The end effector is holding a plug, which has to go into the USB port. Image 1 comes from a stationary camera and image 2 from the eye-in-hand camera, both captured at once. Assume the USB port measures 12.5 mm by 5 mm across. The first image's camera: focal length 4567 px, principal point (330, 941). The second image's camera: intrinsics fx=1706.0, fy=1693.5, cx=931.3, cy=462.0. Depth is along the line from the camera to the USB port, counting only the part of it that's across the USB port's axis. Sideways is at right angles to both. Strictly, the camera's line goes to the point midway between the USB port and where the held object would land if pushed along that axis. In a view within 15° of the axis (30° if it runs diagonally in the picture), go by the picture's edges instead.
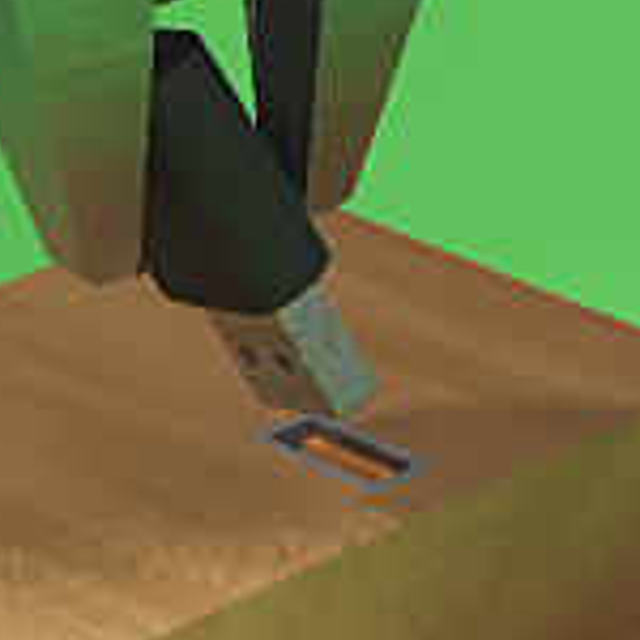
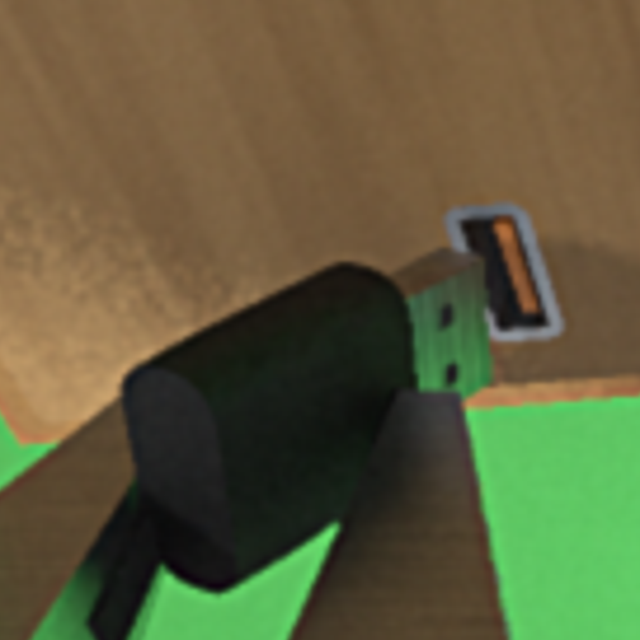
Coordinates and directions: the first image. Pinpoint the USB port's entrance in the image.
(341, 451)

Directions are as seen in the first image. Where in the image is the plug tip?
(320, 397)

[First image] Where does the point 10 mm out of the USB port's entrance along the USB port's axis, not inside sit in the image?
(339, 338)

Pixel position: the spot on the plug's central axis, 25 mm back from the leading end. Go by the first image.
(168, 145)

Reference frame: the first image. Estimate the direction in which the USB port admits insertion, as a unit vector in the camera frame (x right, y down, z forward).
[0.01, 0.85, 0.53]

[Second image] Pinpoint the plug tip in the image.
(467, 315)

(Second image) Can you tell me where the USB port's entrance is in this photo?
(505, 274)

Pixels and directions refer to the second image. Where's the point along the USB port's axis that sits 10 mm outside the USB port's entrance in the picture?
(484, 346)

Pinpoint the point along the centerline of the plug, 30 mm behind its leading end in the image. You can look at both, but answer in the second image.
(213, 464)

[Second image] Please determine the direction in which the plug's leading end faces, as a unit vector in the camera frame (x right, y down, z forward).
[0.38, -0.43, 0.82]

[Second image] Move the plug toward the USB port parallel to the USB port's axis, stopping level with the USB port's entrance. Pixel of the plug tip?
(479, 276)

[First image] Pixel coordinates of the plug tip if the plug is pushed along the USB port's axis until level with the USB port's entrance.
(320, 460)

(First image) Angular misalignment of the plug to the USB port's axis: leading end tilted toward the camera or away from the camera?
Away

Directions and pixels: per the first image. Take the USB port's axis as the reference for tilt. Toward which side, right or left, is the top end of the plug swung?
left

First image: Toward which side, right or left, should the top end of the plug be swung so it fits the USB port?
right

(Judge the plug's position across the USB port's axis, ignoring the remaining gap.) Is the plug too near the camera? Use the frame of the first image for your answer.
Yes

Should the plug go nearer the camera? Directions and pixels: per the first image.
No

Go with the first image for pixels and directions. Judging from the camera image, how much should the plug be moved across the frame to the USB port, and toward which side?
1.7 mm toward the right

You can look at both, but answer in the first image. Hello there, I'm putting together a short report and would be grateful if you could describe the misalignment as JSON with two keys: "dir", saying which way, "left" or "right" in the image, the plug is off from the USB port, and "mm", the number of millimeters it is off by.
{"dir": "left", "mm": 1.7}

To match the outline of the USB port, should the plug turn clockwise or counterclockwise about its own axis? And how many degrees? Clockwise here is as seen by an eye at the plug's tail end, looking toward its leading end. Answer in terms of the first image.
Counterclockwise, 6.4 degrees

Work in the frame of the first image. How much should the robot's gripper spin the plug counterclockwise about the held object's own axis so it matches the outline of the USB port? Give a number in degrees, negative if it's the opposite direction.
6.4

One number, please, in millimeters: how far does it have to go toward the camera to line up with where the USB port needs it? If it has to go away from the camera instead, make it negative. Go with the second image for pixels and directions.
+1.1 mm

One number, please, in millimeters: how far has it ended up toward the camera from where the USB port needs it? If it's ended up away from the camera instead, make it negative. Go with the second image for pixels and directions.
-1.1 mm
